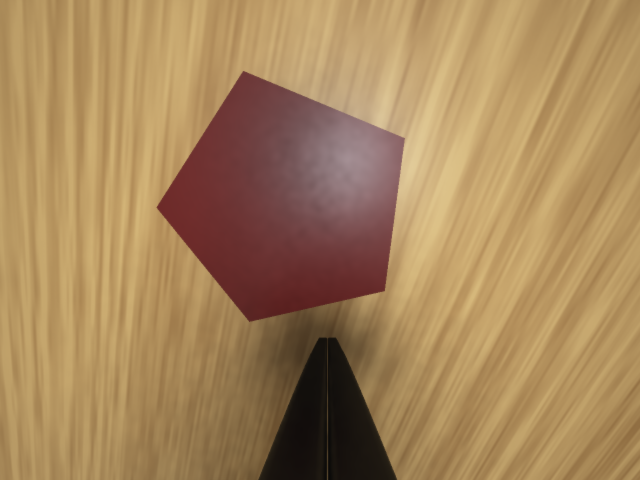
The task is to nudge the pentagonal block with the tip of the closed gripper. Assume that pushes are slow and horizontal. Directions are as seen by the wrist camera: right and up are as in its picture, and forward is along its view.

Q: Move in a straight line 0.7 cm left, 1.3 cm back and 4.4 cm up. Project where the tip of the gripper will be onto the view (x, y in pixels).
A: (313, 258)

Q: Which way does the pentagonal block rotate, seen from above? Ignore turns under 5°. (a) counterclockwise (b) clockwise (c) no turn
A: c
